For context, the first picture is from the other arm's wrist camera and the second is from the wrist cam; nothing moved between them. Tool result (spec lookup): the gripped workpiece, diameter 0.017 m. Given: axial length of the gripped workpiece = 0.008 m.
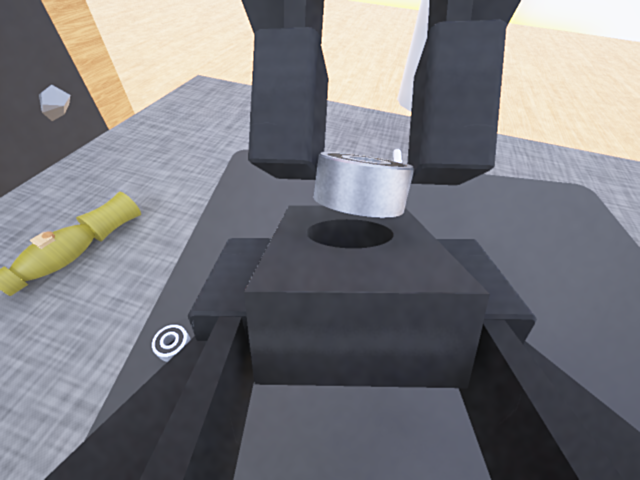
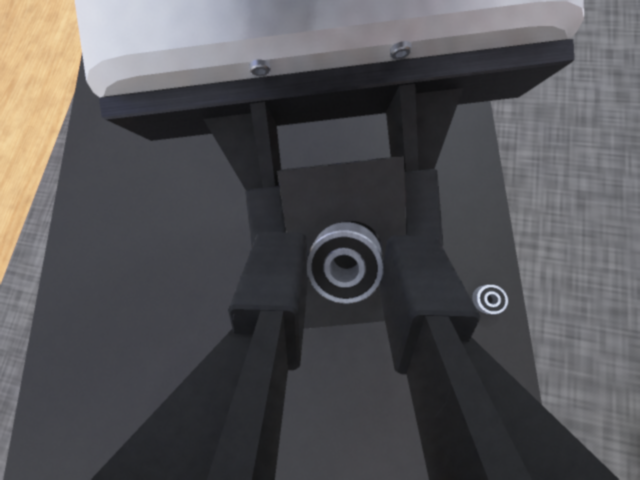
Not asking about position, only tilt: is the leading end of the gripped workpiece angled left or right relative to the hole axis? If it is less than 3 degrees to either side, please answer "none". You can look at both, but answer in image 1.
left
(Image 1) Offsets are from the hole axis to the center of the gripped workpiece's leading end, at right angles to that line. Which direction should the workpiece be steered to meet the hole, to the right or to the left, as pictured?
It should be steered to the left.
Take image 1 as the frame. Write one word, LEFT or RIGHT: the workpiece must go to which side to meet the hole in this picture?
LEFT
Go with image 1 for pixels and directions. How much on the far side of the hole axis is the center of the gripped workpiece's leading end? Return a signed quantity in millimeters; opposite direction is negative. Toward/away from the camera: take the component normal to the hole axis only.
-1.1
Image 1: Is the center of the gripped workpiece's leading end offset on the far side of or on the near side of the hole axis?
near side
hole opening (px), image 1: (349, 231)
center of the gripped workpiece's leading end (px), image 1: (358, 203)
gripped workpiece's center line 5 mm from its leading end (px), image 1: (362, 176)
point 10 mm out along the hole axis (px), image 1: (350, 182)
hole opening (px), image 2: (349, 252)
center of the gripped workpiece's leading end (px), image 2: (346, 256)
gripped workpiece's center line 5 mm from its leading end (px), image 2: (345, 263)
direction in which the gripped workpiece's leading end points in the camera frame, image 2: [0.14, -0.27, 0.95]
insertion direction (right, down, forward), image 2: [0.01, -0.27, 0.96]
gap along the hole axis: 6.2 mm
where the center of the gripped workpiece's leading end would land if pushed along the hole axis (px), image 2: (344, 248)
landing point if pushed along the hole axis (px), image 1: (356, 233)
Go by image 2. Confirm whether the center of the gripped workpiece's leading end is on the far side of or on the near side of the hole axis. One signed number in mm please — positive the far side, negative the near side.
-1.5
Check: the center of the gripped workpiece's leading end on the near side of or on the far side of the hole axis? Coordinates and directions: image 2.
near side
